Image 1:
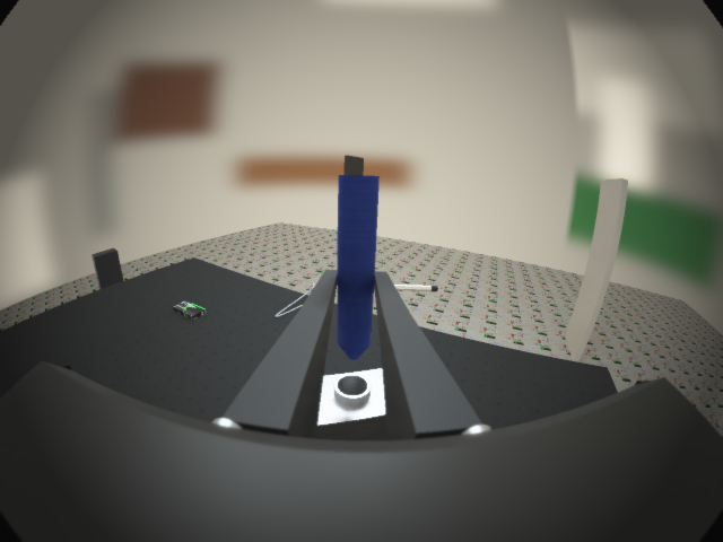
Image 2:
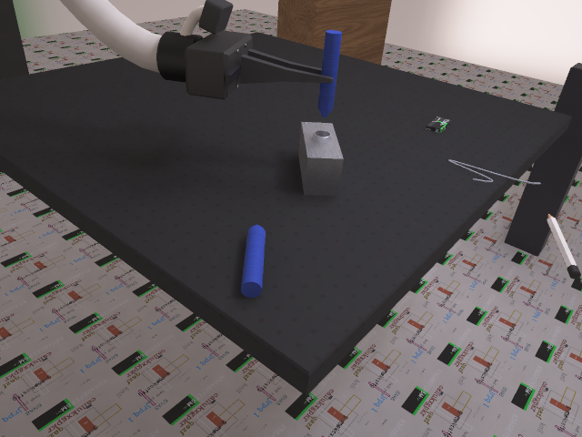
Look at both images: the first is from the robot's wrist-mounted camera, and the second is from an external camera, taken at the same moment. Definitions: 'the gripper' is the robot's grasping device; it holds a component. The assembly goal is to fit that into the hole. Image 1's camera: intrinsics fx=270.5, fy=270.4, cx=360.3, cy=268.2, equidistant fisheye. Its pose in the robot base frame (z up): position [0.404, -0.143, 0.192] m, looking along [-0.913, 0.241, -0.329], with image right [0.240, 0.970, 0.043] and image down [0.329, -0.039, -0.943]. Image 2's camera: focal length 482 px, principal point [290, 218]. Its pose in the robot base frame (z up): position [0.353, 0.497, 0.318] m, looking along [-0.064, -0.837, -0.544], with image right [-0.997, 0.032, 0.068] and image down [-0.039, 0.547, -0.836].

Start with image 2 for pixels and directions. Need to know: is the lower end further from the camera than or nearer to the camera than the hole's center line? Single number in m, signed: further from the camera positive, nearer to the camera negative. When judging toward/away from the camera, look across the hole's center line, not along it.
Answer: -0.0001
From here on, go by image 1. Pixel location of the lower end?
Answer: [353, 357]
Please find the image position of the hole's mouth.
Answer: [352, 385]
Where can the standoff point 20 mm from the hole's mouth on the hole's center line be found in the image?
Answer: [353, 362]
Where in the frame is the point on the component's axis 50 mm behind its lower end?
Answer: [355, 283]
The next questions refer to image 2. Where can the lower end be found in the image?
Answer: [324, 116]
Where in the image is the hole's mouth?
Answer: [322, 133]
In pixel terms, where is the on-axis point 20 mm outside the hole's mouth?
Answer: [323, 119]
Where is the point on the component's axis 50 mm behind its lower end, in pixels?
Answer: [328, 78]
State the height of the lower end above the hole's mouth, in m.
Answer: 0.0244 m
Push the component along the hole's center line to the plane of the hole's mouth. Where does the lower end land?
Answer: [322, 133]
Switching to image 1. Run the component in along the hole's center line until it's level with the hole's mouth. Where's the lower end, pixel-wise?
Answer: [352, 384]
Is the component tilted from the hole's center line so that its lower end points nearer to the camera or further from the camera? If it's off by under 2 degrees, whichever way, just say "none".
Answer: none
